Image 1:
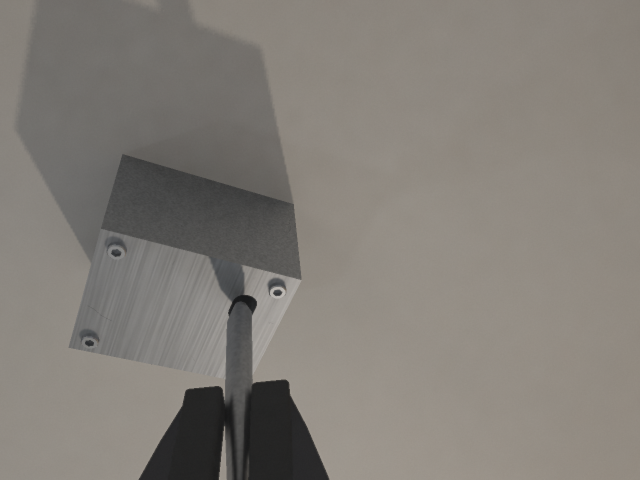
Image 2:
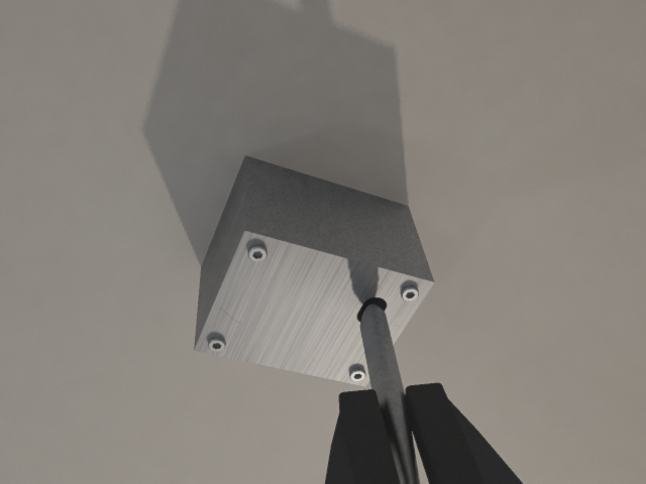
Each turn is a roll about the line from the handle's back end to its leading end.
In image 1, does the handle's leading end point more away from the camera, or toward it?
Away
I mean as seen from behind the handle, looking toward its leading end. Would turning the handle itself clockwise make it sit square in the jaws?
No
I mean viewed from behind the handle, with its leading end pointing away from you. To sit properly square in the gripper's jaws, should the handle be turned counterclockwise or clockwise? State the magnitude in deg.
Counterclockwise, 25°
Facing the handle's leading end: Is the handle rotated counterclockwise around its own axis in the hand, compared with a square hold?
Yes
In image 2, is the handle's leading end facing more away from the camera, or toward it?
Away
